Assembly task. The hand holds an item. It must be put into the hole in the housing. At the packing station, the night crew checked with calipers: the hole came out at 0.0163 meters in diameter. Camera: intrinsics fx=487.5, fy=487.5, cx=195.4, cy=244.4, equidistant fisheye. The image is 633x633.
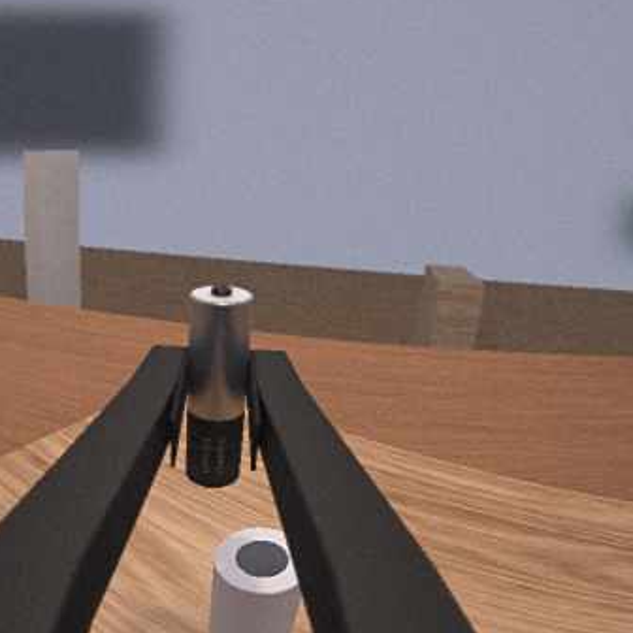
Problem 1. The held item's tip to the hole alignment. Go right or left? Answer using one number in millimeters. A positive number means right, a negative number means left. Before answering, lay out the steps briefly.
Bottom at (212, 472), hole at (262, 558)
Gap along the axis ≈ 34.9 mm
Pushed straight in, it lands at (207, 558)
Its miss has a component of 54.7 px left
Scale that way ≈ 3.31 px/mm
Offset = 54.7 / 3.31 = 16.5 mm
Final answer: +16.5
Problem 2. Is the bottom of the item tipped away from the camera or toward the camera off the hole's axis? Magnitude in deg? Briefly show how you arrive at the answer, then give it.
If it were straight, the item would be seen about 52° from end-on
It's seen about 52° from end-on
Its rear end leans 52 - 52 = 0°
Final answer: 0°
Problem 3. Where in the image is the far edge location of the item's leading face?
(215, 457)
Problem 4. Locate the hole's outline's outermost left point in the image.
(235, 556)
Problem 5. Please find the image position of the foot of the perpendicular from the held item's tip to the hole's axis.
(275, 472)
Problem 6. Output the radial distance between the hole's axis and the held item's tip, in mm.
16.6
